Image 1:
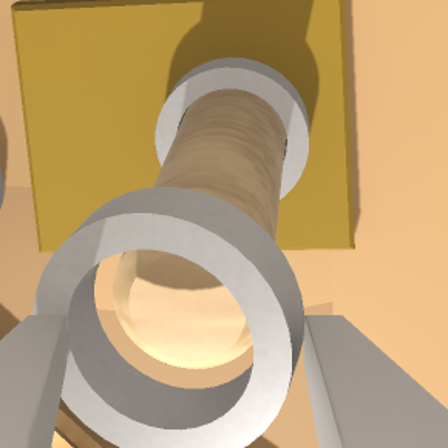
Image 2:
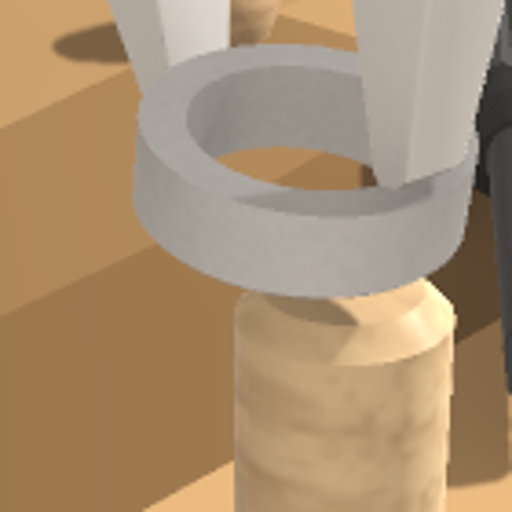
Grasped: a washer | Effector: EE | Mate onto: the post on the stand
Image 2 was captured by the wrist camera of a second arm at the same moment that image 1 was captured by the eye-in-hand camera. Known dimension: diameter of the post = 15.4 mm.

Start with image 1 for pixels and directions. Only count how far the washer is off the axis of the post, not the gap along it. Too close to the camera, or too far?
Too close.

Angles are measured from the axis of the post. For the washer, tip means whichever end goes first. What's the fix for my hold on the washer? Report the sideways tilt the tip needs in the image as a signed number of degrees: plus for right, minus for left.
-9°
